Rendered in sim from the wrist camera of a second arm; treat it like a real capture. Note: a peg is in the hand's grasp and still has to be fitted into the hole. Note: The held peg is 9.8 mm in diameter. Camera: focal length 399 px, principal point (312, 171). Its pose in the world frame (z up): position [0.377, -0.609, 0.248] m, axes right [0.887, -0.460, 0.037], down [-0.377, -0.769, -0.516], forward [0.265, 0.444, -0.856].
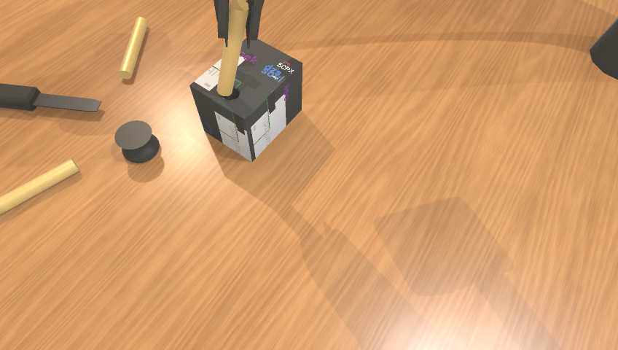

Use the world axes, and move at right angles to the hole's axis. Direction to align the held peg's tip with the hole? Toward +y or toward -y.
-y
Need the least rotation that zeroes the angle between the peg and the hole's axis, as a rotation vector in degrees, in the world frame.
[-6, -14, 0]
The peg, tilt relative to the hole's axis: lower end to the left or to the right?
Left
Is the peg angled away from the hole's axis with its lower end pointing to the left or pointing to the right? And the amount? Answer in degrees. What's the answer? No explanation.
Left, 15°
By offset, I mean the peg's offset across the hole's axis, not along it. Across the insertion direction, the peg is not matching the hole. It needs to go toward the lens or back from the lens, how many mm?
Toward the lens, 1.6 mm.
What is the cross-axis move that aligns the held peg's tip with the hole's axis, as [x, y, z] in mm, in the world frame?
[3.3, -2.4, 0.0]
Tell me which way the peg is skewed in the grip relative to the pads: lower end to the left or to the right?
Left
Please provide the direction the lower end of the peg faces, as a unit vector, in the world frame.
[-0.25, 0.10, -0.96]
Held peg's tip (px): (224, 90)
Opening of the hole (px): (231, 93)
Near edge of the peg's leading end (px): (225, 96)
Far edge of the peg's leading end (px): (223, 84)
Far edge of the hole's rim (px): (229, 87)
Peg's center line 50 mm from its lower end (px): (235, 28)
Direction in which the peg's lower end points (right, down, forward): [-0.30, 0.52, 0.80]
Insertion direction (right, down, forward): [-0.04, 0.52, 0.86]
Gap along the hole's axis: 1.6 mm
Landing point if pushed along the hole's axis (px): (224, 92)
